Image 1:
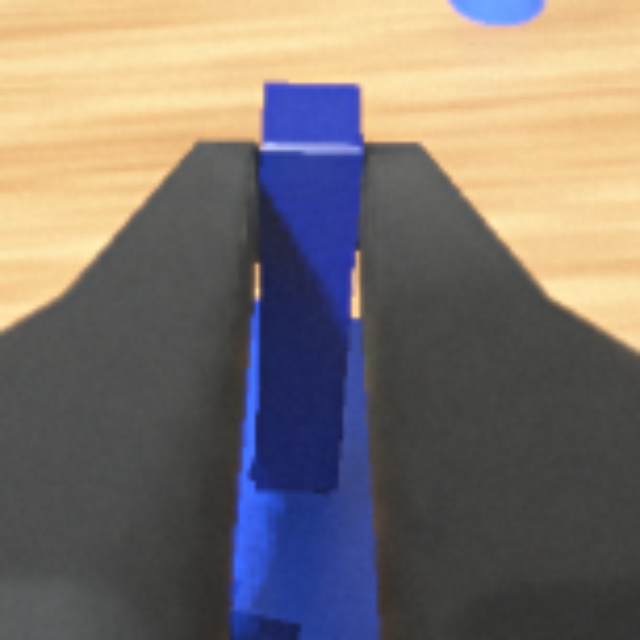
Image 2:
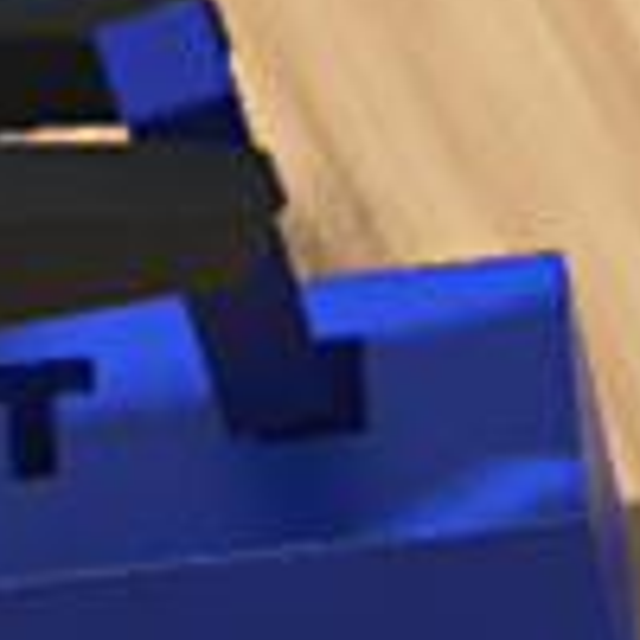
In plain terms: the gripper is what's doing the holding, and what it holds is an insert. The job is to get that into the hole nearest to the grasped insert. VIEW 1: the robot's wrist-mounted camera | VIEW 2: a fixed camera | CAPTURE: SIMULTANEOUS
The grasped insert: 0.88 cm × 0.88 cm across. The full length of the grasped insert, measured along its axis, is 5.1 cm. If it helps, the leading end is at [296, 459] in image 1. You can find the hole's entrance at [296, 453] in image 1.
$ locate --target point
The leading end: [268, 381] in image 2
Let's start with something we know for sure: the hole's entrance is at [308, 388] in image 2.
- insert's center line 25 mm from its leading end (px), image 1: [303, 308]
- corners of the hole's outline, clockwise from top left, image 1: [267, 413], [345, 428], [327, 495], [246, 479]
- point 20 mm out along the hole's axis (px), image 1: [299, 337]
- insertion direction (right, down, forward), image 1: [-0.04, 0.74, 0.67]
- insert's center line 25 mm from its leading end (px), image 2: [219, 229]
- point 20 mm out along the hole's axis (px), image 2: [271, 265]
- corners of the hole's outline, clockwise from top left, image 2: [247, 345], [361, 332], [370, 431], [255, 444]
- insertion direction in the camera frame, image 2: [-0.03, 0.40, 0.92]
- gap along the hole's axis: 2.9 mm
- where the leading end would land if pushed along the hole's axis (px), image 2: [273, 399]
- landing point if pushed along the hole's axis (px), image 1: [296, 475]
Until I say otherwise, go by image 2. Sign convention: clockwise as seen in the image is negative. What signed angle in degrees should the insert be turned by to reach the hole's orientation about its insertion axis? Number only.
-12.8
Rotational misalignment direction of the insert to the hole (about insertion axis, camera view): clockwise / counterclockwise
counterclockwise
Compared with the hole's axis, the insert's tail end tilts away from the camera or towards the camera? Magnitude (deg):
0.8° towards
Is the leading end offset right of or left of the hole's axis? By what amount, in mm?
2.9 mm left
